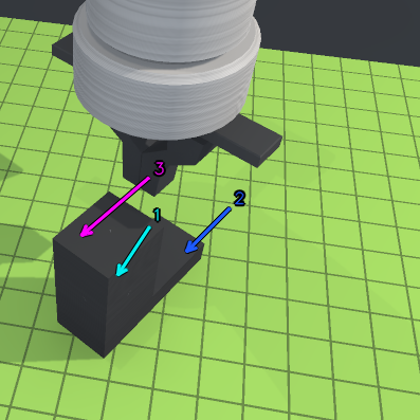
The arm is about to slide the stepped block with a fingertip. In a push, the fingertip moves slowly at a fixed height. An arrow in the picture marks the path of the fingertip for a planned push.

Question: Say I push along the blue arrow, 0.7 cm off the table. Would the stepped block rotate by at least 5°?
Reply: No
